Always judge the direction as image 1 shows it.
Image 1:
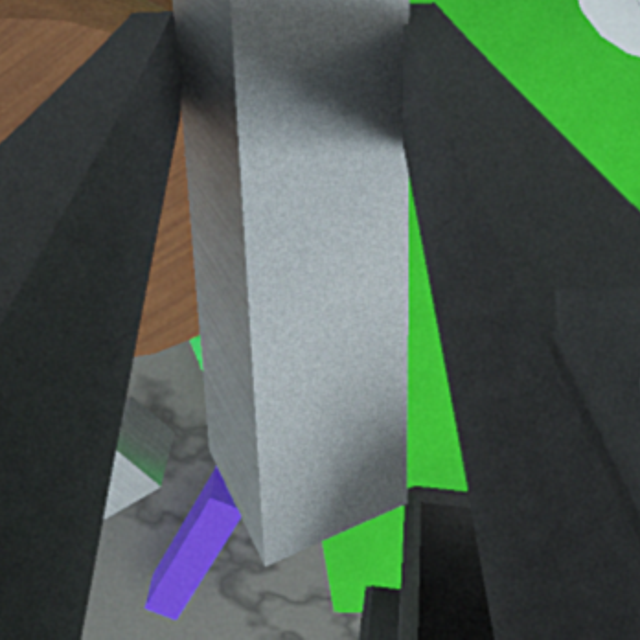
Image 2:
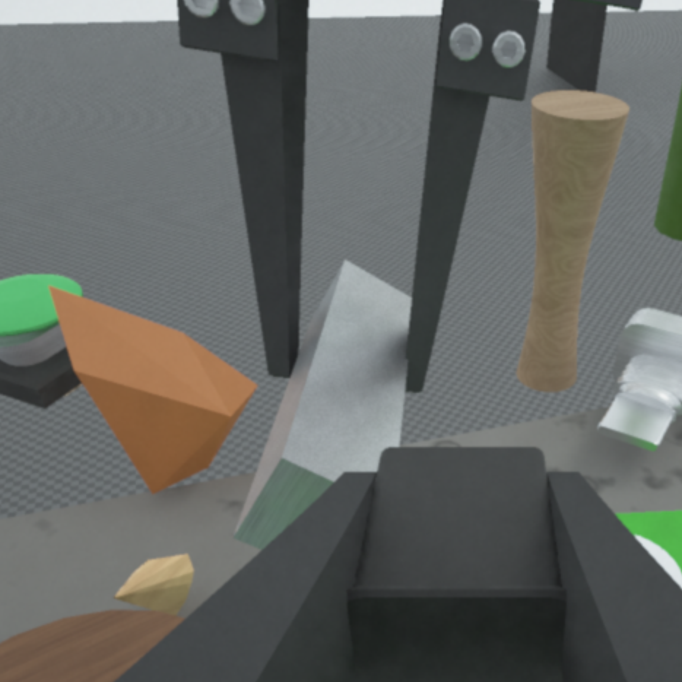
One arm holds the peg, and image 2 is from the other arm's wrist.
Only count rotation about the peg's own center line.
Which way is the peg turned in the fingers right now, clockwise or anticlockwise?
anticlockwise
